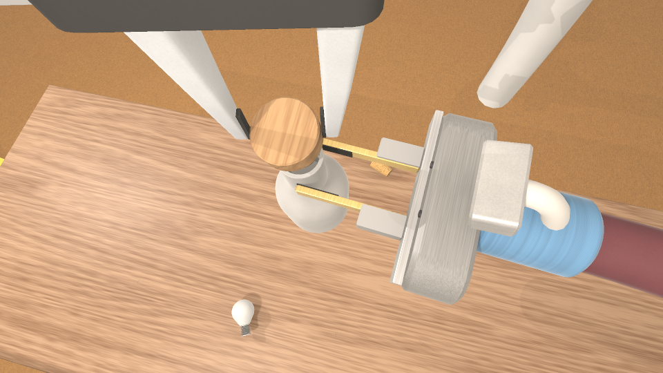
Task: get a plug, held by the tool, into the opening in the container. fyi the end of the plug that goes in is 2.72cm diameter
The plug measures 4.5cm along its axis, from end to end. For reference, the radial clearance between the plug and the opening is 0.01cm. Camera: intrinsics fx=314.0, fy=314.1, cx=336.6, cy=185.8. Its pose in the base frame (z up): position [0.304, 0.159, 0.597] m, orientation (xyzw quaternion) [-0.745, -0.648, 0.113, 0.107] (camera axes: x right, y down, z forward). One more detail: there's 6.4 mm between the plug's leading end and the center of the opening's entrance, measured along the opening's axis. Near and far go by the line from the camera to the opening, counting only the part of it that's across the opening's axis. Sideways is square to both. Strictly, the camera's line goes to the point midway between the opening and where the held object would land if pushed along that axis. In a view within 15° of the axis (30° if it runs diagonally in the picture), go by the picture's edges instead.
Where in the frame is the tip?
[301, 152]

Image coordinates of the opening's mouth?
[299, 155]

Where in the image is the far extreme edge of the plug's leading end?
[295, 138]

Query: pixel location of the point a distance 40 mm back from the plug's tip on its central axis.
[285, 133]

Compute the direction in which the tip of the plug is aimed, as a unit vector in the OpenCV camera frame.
[0.10, 0.16, 0.98]

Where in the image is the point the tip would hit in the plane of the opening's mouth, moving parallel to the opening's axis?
[302, 155]

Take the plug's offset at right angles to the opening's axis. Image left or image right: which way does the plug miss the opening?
Image right

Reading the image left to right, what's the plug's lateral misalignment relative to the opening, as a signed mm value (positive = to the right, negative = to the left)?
+1.7 mm

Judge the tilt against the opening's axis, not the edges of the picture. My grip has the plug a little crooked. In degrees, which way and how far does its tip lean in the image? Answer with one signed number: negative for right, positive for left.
-6°

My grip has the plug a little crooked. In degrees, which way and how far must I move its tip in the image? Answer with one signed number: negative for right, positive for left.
6°

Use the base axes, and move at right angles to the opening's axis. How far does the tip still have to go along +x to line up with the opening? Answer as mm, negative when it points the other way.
-0.6

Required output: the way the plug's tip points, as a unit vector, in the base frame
[-0.14, 0.09, -0.99]

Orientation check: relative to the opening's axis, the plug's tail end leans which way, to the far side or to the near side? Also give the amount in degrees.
near side, 5°

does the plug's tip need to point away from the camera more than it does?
no

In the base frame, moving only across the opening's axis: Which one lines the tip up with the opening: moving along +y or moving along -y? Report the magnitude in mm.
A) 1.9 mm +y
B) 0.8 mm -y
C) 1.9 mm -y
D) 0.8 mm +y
C

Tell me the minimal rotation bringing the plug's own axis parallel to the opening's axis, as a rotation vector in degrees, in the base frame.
[-5, -7, 0]

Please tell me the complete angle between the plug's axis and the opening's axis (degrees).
8°

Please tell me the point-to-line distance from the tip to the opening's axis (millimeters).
2.0 mm
